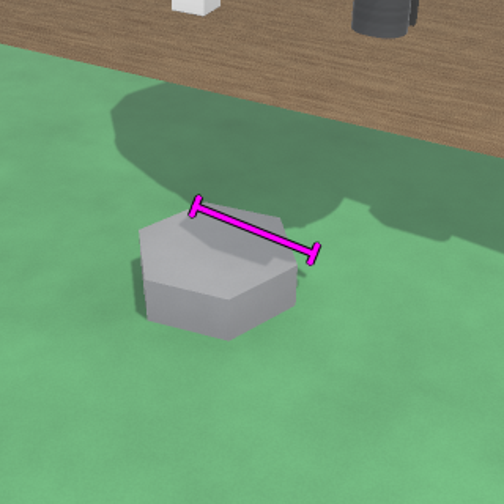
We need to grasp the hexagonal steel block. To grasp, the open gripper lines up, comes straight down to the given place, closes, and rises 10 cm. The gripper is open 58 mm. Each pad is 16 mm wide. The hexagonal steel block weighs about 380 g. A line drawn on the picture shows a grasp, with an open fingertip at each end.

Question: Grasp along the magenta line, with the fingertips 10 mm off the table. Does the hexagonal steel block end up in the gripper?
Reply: No.
